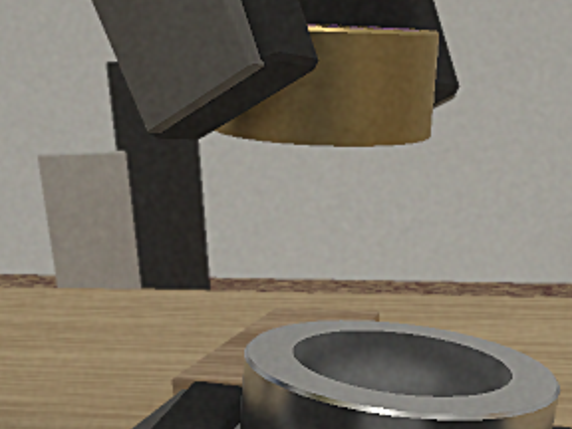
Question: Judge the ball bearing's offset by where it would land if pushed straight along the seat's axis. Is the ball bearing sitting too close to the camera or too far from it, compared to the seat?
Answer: Too far

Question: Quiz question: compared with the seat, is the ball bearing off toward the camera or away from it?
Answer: Away from it

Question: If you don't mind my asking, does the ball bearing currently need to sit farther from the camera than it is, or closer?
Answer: closer

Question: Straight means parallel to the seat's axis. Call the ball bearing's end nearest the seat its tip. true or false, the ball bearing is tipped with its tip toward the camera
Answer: false

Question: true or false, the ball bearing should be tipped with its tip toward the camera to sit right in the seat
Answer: true

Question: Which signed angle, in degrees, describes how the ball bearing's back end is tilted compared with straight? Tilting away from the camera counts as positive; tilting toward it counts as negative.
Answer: -5°

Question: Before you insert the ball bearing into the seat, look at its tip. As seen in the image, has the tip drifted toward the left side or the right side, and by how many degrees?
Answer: The right side, 3 degrees

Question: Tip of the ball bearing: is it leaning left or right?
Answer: Right.

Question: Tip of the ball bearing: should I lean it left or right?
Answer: Left.

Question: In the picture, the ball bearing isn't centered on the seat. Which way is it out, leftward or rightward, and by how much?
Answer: Leftward, 11.4 mm
